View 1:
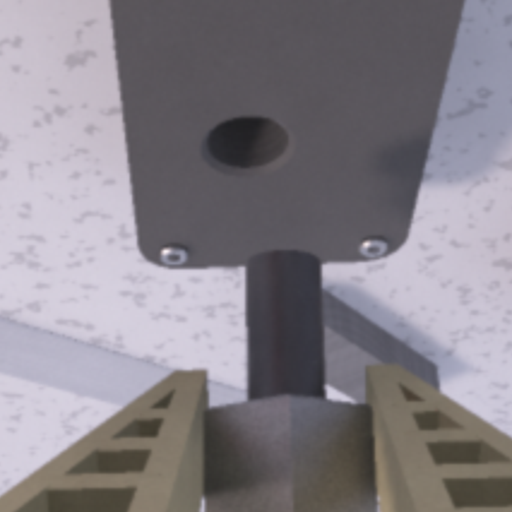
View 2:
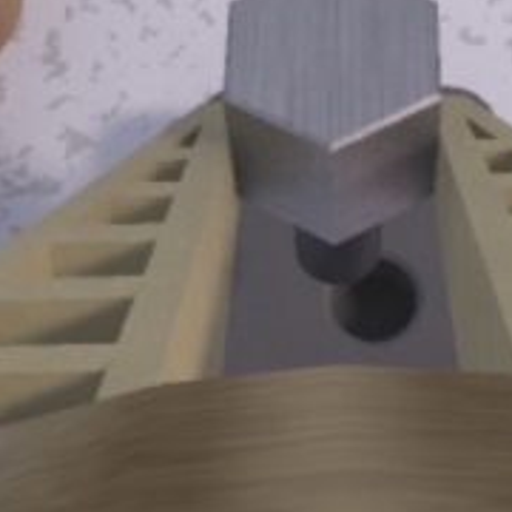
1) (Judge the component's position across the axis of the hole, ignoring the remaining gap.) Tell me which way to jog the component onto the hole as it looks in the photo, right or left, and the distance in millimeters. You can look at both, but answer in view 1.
Left, 3 millimeters
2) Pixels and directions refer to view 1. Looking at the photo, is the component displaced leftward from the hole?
No
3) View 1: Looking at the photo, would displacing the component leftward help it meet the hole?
Yes
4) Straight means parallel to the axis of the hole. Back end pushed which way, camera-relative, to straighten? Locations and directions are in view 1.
Toward the camera.
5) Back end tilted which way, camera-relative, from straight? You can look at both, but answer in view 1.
Away from the camera.
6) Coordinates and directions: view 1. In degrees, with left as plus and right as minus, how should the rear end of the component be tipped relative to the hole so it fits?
-3°
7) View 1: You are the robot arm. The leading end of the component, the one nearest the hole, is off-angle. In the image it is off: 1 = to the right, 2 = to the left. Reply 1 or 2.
1
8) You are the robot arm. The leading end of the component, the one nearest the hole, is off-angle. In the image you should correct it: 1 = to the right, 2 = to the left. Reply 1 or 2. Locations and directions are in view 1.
2
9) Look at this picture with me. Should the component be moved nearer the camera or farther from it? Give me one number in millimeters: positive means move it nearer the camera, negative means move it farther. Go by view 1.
+1 mm
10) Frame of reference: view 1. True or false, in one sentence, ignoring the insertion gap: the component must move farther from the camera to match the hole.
False, it must not move farther from the camera.
